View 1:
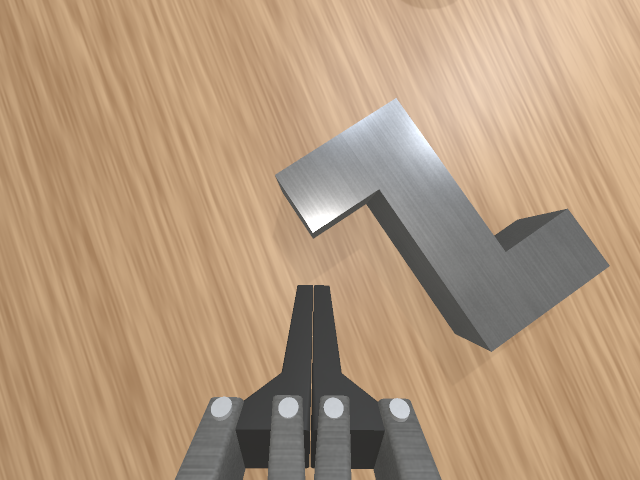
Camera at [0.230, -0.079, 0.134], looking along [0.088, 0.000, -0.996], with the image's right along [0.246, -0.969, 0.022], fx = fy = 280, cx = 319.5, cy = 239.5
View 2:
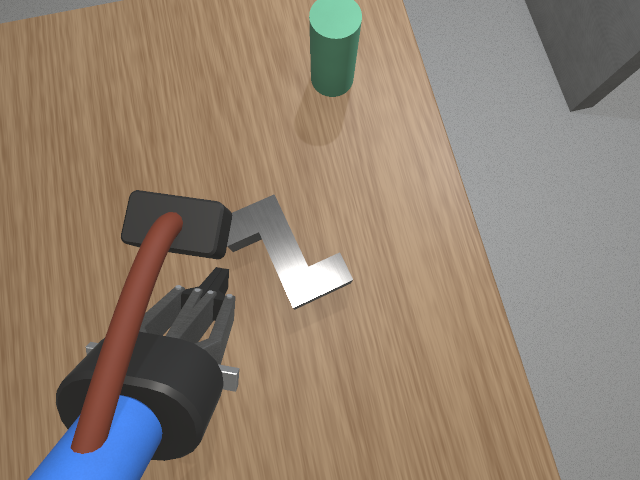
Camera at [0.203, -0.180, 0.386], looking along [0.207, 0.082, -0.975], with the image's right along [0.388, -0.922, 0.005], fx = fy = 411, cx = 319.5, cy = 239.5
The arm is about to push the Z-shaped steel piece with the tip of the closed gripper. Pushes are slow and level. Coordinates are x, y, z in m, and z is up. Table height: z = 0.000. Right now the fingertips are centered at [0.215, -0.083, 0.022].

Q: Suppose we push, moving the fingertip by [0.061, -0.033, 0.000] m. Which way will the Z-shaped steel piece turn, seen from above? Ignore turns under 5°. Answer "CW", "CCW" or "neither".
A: CW

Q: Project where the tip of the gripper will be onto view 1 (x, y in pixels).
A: [427, 179]

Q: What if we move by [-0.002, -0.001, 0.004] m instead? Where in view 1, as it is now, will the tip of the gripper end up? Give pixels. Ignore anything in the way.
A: [313, 312]
